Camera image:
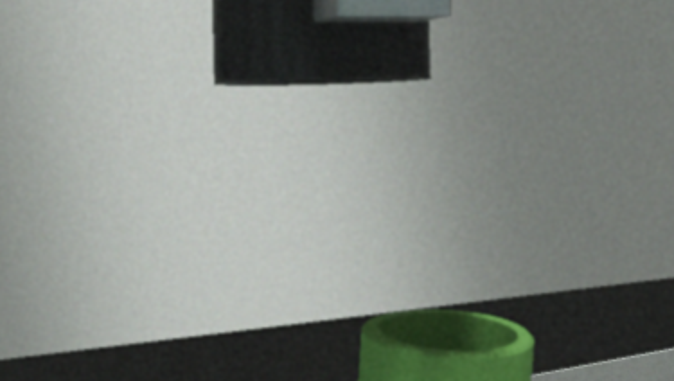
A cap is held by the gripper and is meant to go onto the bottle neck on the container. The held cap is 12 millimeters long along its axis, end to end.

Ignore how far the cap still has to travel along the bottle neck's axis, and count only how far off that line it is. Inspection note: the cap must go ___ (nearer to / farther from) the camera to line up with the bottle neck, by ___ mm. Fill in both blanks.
Nearer to, 8.0 mm
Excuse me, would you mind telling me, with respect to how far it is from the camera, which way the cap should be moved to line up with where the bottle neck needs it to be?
Nearer the camera
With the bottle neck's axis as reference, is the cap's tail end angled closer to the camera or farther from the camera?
Farther
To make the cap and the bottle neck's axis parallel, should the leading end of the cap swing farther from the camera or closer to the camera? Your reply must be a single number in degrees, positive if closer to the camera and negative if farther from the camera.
-9
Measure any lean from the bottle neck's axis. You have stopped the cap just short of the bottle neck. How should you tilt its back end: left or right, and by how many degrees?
Right, 5°
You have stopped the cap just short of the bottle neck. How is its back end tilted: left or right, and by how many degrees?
Left, 5°
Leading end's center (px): x=322, y=81
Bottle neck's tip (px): x=448, y=330
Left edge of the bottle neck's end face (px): x=365, y=325
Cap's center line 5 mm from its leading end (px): x=321, y=44
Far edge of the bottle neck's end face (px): x=446, y=309
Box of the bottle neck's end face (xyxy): [365, 309, 530, 354]
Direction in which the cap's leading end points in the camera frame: [0.03, 1.00, -0.08]
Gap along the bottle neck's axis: 30.5 mm
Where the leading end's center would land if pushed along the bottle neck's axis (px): x=309, y=306
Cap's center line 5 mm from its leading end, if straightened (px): x=324, y=44
